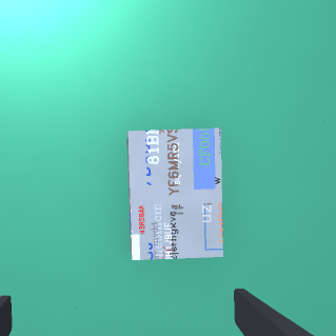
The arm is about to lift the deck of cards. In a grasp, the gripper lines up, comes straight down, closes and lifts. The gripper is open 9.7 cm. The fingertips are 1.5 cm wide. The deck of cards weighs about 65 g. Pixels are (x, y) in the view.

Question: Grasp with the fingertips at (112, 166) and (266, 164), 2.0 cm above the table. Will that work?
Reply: No.
